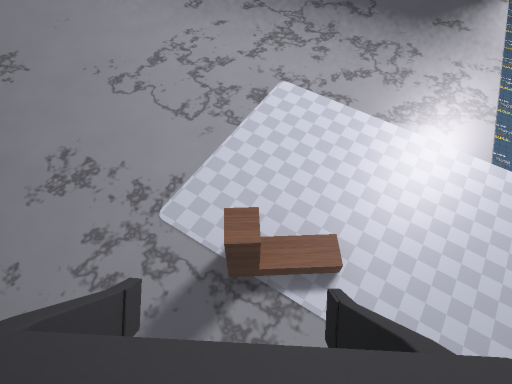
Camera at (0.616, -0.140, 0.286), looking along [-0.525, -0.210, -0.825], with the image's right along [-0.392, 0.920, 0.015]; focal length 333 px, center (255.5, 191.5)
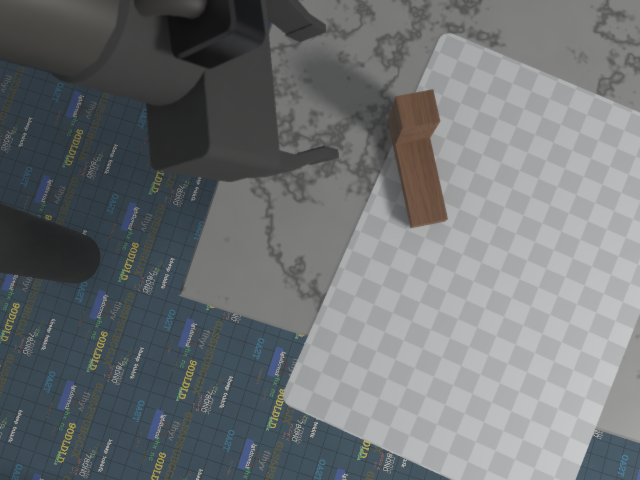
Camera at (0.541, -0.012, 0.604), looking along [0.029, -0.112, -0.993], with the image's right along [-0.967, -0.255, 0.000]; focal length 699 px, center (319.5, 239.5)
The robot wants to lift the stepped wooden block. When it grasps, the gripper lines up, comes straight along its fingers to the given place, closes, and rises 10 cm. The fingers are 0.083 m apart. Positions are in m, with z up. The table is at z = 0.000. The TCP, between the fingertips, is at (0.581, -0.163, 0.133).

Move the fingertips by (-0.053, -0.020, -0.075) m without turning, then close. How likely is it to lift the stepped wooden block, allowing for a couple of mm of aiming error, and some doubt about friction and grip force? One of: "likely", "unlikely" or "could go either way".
could go either way

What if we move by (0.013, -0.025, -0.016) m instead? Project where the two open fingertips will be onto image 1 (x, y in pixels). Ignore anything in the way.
(90, 317) and (261, 326)

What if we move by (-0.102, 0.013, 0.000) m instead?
(255, 154) and (394, 161)

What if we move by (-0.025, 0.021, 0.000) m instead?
(209, 272) and (384, 281)

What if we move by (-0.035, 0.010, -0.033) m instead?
(205, 270) and (349, 277)

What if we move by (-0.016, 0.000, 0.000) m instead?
(160, 271) and (335, 281)

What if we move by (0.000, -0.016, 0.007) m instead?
(105, 284) and (292, 294)

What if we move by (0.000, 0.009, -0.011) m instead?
(163, 318) and (340, 327)
